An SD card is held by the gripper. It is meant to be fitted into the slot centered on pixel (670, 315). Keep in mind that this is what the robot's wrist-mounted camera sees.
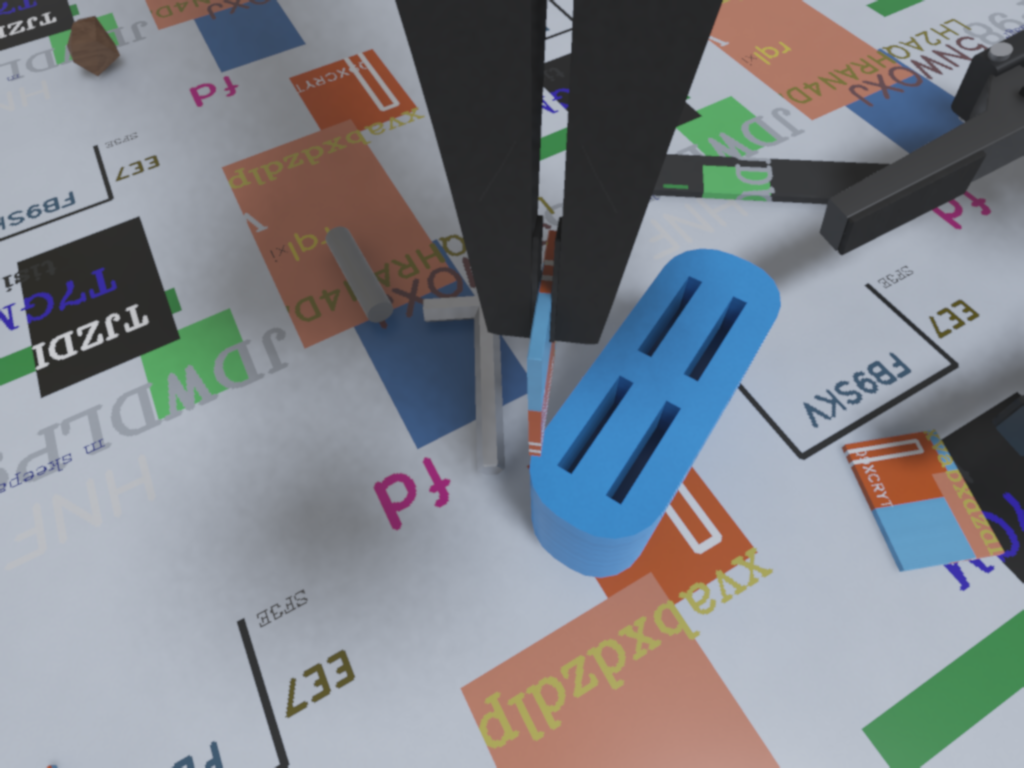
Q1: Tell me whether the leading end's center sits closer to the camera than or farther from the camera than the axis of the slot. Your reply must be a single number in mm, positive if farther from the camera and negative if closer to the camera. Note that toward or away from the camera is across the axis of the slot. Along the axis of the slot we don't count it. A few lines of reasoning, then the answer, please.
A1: Leading end at [543, 398], slot at [670, 315]
Gap along the axis ≈ 13.8 mm
Pushed straight in, it lands at [543, 430]
Its miss has a component of 135.5 px closer to the camera
Scale that way ≈ 3.87 px/mm
Offset = 135.5 / 3.87 = 35.0 mm
=> -35.0

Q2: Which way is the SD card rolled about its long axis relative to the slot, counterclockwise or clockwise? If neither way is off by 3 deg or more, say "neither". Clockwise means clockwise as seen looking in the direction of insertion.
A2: counterclockwise

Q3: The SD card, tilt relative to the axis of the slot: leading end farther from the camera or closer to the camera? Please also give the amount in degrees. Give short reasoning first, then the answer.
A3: If it were straight, the SD card would be seen about 29° from end-on
It's seen about 29° from end-on
Its top leans 29 - 29 = 0°
=> 0 deg

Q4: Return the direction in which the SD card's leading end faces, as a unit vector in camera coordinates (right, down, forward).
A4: [0.03, 0.51, 0.86]

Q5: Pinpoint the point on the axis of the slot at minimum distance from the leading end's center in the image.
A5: [682, 276]

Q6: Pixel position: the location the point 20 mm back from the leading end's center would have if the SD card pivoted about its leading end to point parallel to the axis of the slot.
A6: [543, 338]
